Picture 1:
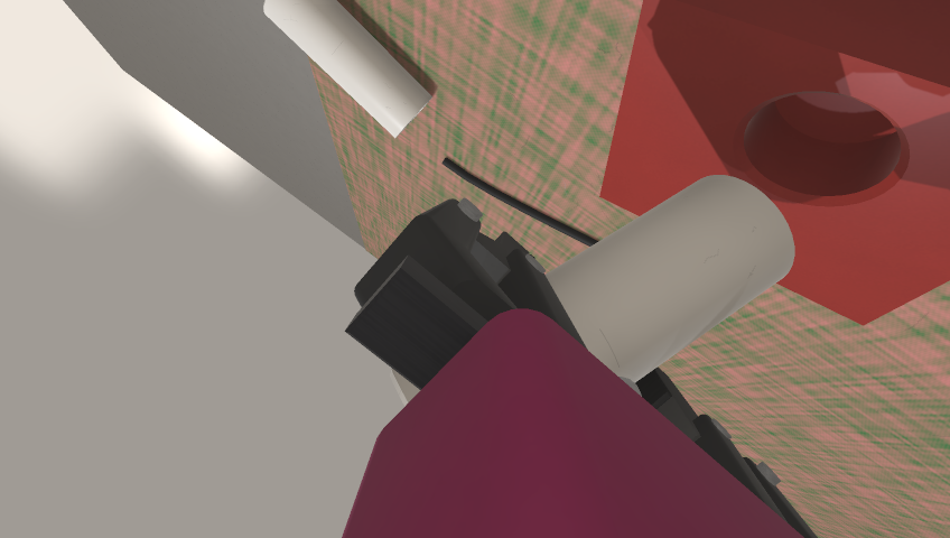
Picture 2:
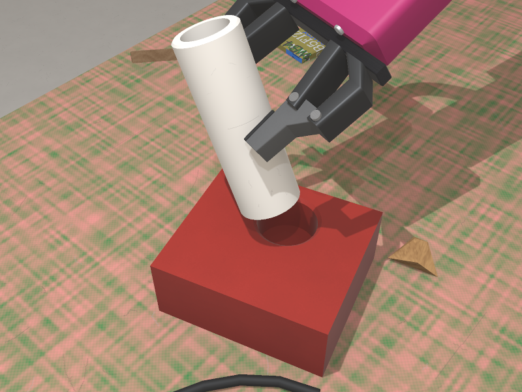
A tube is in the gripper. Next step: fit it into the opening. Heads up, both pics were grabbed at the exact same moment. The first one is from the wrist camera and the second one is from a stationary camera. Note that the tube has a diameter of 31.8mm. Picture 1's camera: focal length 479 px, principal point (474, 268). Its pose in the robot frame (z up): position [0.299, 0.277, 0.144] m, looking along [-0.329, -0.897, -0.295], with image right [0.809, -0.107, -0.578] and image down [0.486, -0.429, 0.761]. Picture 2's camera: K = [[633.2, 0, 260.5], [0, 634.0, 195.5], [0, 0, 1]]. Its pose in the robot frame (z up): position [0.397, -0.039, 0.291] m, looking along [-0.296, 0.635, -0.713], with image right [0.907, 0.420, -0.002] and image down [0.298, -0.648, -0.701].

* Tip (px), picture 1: (734, 231)
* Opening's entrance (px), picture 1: (811, 154)
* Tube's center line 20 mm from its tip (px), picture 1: (675, 269)
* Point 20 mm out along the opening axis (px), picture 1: (780, 213)
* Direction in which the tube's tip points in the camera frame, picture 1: [0.84, -0.50, 0.21]
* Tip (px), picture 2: (269, 200)
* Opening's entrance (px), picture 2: (287, 219)
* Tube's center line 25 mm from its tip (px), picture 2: (254, 158)
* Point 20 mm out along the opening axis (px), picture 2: (288, 193)
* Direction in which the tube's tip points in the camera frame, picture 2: [0.31, 0.80, 0.51]
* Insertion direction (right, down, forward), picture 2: [0.00, 0.70, 0.71]
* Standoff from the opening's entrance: 22.3 mm
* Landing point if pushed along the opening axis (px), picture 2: (269, 229)
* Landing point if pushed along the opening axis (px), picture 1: (768, 170)
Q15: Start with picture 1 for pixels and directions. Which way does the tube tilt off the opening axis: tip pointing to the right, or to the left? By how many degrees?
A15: 21° right
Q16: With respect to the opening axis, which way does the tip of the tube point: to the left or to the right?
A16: Right
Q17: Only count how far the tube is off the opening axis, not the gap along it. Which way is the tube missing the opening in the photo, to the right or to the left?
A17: It's missing it to the left.
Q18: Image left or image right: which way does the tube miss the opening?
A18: Image left
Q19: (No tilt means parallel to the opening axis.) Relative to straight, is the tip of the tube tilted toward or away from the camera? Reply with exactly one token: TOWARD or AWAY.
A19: AWAY
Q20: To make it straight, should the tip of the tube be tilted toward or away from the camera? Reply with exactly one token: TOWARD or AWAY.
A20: TOWARD
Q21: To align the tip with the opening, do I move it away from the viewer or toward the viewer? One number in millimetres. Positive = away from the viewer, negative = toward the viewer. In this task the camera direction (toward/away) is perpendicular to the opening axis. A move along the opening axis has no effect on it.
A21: -9.7
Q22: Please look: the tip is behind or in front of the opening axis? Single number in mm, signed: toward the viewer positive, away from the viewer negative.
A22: -9.7
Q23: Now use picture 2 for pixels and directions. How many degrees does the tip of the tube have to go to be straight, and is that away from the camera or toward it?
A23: 12°, away from the camera
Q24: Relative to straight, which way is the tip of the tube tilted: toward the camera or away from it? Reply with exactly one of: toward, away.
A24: toward
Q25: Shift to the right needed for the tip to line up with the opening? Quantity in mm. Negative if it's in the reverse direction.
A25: +9.4
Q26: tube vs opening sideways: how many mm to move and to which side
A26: 9.4 mm, right
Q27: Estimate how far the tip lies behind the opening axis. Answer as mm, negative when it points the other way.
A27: -7.4
